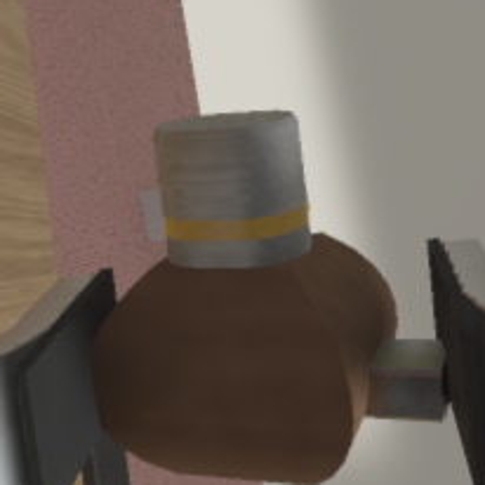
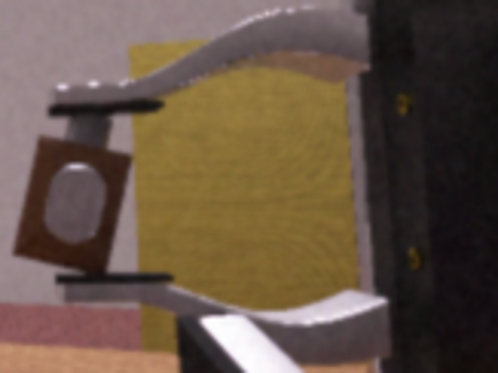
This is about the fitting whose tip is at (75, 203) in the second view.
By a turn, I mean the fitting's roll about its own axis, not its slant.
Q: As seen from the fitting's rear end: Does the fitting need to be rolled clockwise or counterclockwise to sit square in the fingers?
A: Clockwise
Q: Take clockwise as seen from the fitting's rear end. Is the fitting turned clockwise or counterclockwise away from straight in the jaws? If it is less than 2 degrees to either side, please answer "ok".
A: Counterclockwise
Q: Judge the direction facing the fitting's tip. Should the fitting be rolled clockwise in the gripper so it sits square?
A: No
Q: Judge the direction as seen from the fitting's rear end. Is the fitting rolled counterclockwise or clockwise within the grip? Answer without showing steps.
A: Counterclockwise
